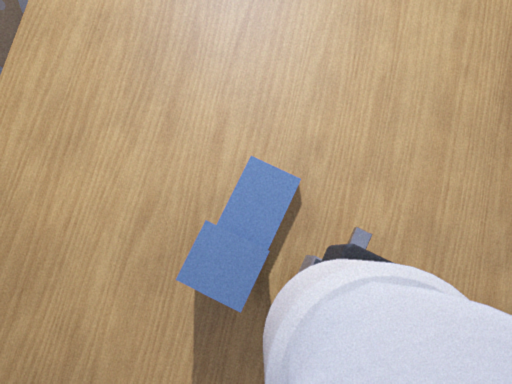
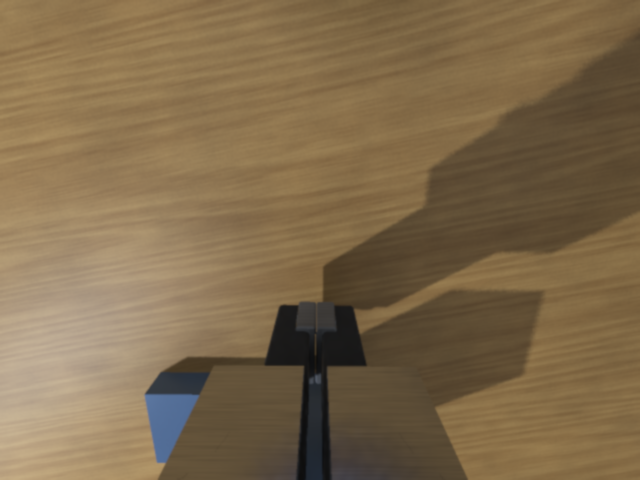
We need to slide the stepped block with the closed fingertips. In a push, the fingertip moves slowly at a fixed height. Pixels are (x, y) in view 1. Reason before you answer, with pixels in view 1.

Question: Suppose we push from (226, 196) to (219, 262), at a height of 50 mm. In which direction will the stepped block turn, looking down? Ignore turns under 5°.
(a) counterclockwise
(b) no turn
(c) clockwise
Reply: Center of mass: (236, 246)
Looking along the push, its line passes 8 mm right of the center of mass.
Pushing on the right turns it counterclockwise.
Answer: a
